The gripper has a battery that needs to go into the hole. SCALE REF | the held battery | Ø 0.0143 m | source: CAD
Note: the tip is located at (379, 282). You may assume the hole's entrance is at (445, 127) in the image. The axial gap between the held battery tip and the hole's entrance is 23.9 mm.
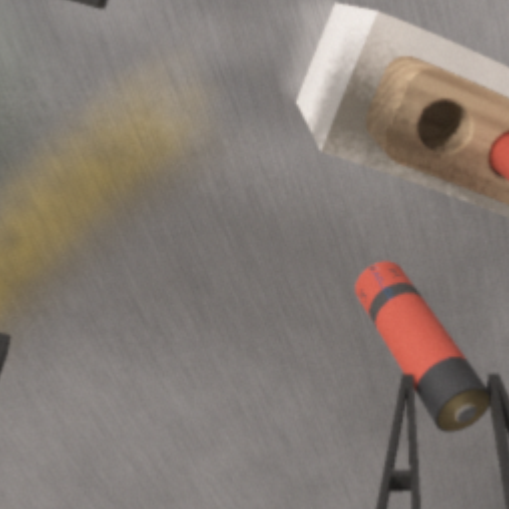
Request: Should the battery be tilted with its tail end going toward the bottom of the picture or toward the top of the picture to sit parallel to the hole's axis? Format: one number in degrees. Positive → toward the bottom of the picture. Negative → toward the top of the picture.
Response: -11
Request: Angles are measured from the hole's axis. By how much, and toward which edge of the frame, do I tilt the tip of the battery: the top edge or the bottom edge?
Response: 11° toward the bottom edge
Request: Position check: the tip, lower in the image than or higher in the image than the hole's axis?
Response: Lower
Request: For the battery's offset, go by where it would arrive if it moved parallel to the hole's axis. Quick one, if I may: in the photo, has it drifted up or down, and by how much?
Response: Down, 37.1 mm
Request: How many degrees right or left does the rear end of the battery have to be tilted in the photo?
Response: 11° left.
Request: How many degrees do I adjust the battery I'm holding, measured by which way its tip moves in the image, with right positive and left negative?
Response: 11°
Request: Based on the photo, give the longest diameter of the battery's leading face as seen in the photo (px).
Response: 52
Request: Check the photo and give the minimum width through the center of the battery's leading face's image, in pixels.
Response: 38
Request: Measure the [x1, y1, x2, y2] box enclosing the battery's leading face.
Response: [355, 260, 403, 303]
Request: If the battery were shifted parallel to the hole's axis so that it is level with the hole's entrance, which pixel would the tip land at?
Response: (363, 248)
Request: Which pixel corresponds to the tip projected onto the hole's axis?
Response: (471, 147)
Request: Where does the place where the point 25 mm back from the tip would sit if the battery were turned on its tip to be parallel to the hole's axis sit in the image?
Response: (400, 327)
